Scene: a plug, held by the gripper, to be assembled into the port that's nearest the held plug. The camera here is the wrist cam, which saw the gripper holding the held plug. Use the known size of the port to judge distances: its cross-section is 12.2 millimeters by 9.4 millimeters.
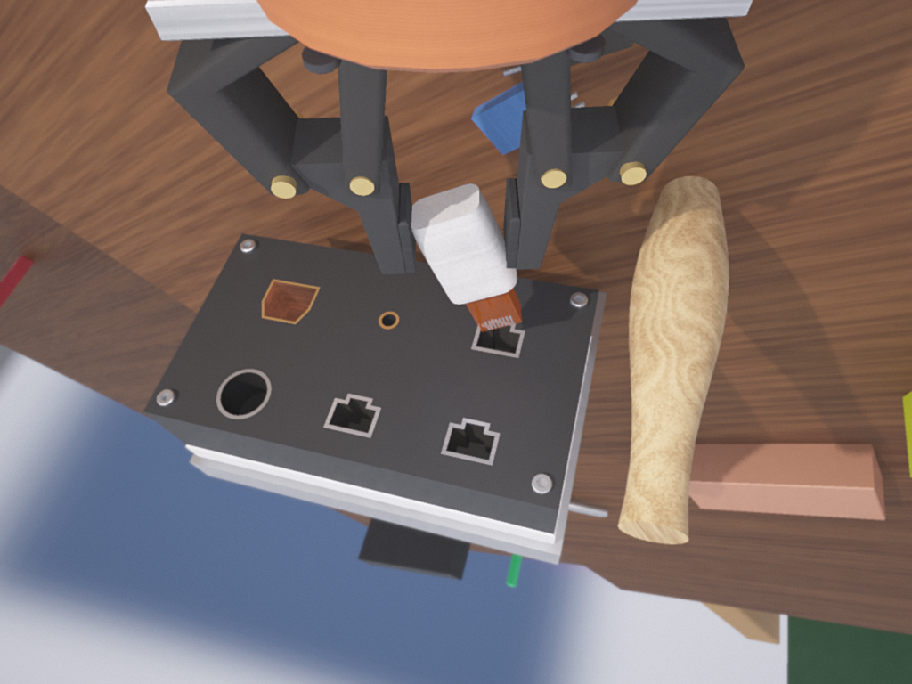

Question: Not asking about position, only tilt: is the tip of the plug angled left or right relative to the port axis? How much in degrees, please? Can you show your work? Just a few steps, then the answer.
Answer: Tip at (501, 318)
30 mm back along its center line: (462, 243)
If it were straight, that would be at (497, 249)
The difference has a component of 35.2 px left
At about 4.2 px/mm, that's 35.2 / 4.2 = 8.4 mm
Its rear end leans asin(8.4 / 30) = 16° that way, so its tip points right
=> 16° right
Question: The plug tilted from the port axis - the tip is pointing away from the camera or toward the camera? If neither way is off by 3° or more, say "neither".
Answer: toward
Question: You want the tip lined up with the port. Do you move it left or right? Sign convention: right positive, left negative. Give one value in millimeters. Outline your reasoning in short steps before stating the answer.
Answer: Tip at (501, 318), port at (498, 340)
Gap along the axis ≈ 15.0 mm
Pushed straight in, it lands at (502, 345)
Its miss has a component of 4.2 px right
Scale that way ≈ 3.35 px/mm
Offset = 4.2 / 3.35 = 1.3 mm
=> -1.3
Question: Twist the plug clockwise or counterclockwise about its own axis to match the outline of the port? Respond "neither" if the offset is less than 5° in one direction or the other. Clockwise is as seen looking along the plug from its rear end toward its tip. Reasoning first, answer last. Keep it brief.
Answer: Across its tip, its midline runs from (481, 323) to (521, 313)
Matched to the port, that would run from (482, 318) to (521, 318)
So it's rolled about 16° counterclockwise
=> clockwise
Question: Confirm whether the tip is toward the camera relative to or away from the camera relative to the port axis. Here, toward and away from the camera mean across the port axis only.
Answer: toward
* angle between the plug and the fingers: 22°
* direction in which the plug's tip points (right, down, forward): [0.37, 0.58, 0.73]
